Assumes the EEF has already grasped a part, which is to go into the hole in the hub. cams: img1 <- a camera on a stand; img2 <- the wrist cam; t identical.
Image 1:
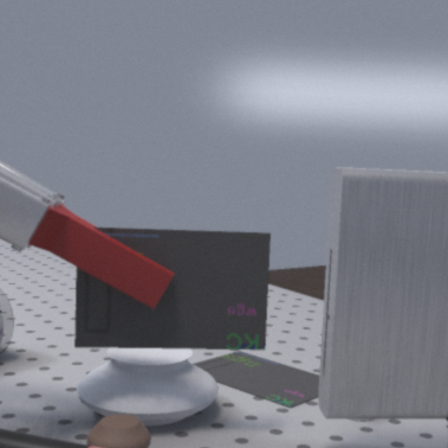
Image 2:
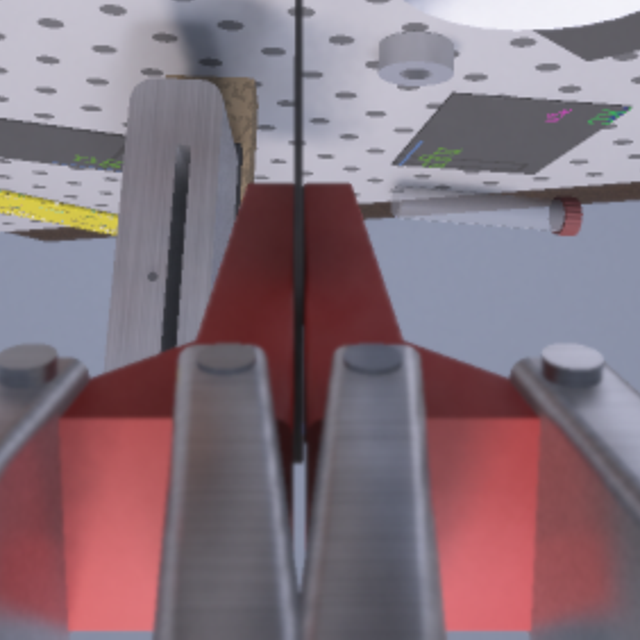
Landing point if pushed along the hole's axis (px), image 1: (315, 292)
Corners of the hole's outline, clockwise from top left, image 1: (330, 248), (332, 249), (323, 379), (322, 377)
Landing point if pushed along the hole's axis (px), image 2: (301, 301)

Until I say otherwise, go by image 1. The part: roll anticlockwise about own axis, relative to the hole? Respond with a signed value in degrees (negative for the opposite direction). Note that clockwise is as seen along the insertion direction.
2

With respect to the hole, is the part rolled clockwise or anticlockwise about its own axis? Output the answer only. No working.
Anticlockwise
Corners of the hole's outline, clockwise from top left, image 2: (176, 144), (191, 145), (170, 422), (154, 421)

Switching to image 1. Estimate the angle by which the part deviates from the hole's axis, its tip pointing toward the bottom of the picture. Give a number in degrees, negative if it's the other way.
0
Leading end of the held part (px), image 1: (268, 291)
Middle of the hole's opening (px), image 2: (173, 277)

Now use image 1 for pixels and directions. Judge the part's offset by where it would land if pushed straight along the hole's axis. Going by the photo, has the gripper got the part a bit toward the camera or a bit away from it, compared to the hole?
A bit away from the camera, 24.7 mm.

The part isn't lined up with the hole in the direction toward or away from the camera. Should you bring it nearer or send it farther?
Nearer
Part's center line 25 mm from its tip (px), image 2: (300, 267)
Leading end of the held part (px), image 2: (301, 287)

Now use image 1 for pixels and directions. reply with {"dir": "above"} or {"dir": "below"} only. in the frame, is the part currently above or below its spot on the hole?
{"dir": "above"}

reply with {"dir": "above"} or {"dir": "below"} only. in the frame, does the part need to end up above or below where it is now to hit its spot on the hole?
{"dir": "below"}
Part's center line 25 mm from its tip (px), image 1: (213, 290)
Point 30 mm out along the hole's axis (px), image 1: (257, 313)
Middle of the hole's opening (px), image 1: (327, 314)
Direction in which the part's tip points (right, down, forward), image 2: [0.00, 0.31, 0.95]

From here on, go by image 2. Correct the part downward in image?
No
